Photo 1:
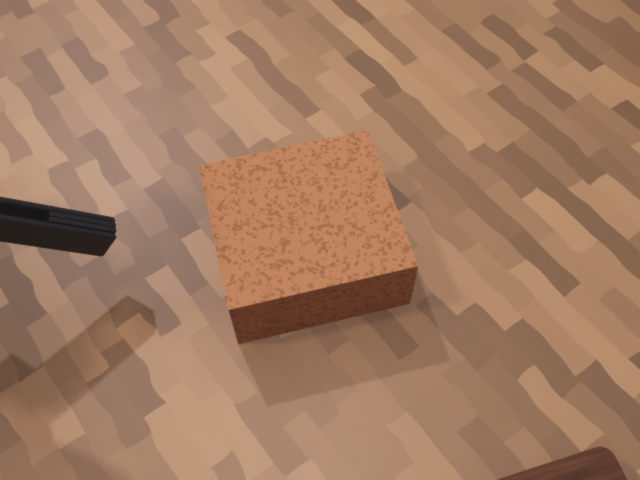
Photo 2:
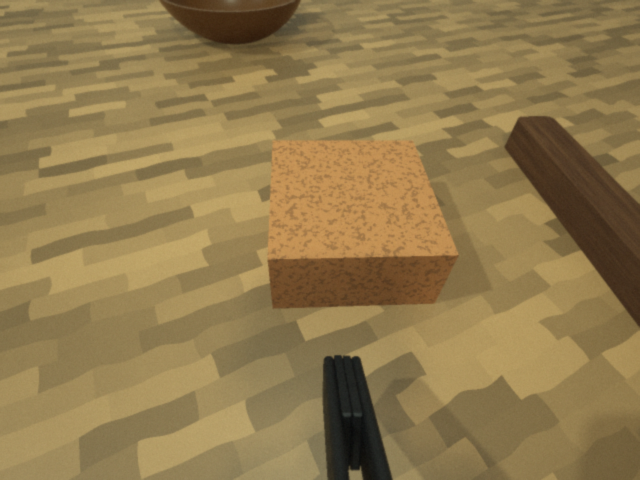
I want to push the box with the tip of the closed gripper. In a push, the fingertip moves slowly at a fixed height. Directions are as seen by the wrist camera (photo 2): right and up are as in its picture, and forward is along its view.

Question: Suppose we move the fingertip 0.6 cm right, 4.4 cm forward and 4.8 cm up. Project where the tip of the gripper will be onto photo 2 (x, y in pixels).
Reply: (348, 227)

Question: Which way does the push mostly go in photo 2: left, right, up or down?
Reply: up

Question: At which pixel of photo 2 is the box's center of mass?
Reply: (348, 217)

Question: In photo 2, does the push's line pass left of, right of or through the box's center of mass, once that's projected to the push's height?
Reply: Through it

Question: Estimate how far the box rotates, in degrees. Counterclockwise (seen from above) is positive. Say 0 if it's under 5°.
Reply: 0
